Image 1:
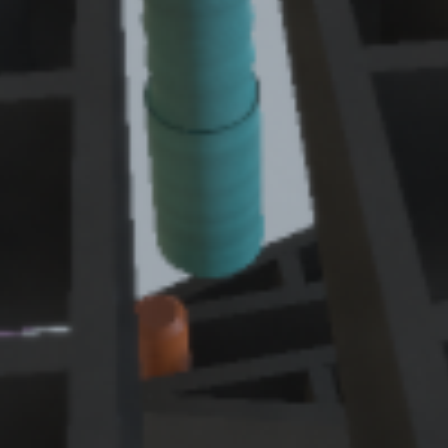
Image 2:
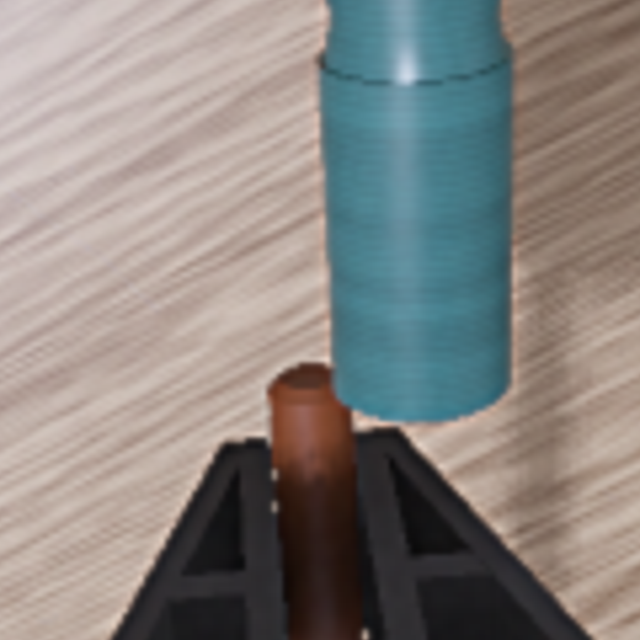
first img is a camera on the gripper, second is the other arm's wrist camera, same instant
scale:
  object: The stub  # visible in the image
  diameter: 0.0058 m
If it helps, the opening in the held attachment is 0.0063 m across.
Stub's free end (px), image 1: (157, 312)
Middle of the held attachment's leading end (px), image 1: (209, 235)
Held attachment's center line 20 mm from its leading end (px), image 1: (202, 101)
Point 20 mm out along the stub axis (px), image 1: (144, 179)
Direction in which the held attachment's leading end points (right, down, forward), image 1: [0.06, 0.81, 0.58]
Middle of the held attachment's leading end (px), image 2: (422, 384)
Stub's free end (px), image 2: (308, 375)
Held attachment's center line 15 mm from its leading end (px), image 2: (417, 160)
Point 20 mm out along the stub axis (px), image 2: (290, 87)
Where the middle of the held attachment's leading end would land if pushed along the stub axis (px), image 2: (422, 413)
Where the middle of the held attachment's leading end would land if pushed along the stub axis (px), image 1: (210, 248)

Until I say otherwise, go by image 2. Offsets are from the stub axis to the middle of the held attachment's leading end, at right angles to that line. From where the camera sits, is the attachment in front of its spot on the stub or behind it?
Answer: in front

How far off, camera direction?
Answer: 6.3 mm too close to the camera.

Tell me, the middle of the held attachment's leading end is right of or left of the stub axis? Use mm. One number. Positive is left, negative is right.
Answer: -7.5
